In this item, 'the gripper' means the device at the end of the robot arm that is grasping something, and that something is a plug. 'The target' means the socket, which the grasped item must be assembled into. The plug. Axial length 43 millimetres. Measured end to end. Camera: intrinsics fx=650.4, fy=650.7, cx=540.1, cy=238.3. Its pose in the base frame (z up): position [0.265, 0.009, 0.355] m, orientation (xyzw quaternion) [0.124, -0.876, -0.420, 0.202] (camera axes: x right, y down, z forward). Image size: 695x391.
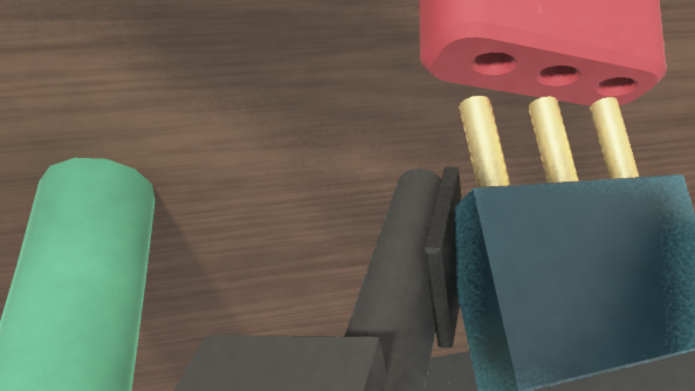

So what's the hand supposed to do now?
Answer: Tilt the plug's rear end 10° left, pivoting on its leading end. Move the plug 3 mm right and 5 mm away from the camera. Then guide it straight in.
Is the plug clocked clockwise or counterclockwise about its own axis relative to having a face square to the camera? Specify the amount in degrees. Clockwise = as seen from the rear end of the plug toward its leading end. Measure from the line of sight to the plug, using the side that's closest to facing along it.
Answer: 34° clockwise
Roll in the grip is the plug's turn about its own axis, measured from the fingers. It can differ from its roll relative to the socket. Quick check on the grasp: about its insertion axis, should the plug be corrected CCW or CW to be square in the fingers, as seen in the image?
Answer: CCW
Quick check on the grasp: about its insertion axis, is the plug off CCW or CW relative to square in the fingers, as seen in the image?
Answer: CW
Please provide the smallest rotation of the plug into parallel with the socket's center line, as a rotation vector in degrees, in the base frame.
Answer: [-6, 8, -4]
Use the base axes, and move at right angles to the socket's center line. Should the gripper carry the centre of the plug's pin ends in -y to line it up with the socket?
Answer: no
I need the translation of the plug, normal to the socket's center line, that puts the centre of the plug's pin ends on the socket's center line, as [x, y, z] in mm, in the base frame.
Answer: [-5.2, 2.9, -1.4]
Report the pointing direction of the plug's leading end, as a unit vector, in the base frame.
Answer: [0.15, -0.34, -0.93]
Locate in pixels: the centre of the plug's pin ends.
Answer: [542, 103]
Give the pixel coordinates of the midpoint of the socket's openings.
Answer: [558, 76]
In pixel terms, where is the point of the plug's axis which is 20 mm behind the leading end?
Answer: [573, 220]
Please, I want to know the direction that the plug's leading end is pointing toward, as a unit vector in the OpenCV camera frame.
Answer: [-0.23, -0.95, 0.22]
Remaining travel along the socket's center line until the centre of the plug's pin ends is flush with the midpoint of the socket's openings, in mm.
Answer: 7 mm
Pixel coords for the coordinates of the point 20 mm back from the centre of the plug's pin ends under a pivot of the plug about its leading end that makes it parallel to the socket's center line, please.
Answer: [549, 224]
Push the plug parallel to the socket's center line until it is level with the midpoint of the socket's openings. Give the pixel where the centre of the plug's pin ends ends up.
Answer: [540, 62]
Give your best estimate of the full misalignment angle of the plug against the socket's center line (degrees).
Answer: 10
